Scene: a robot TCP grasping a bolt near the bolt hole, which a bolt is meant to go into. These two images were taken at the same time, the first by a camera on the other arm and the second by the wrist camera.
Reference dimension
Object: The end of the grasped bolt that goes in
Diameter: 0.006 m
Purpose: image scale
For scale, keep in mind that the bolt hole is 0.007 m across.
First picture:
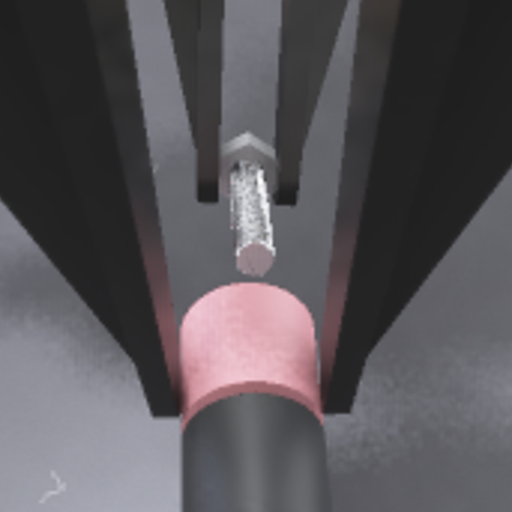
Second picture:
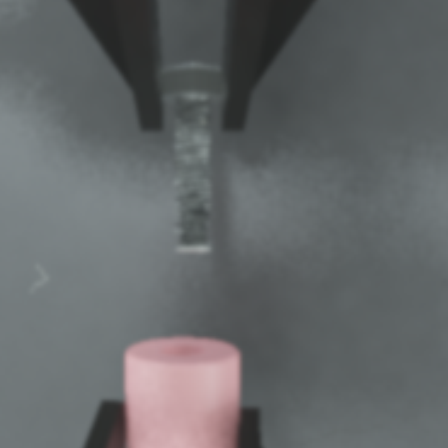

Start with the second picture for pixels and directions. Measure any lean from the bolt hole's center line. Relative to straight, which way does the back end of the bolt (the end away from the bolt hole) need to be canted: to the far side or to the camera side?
Camera side
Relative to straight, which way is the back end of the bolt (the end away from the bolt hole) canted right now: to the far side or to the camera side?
Far side
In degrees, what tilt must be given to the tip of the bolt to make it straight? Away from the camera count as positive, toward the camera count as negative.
+7°
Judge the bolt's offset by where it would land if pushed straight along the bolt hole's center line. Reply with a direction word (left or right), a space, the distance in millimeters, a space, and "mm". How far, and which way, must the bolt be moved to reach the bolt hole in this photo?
left 1.8 mm
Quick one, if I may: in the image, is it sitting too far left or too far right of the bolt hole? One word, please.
right
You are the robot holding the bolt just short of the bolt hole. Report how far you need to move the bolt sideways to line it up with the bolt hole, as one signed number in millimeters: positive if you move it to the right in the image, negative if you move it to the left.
-1.8 mm
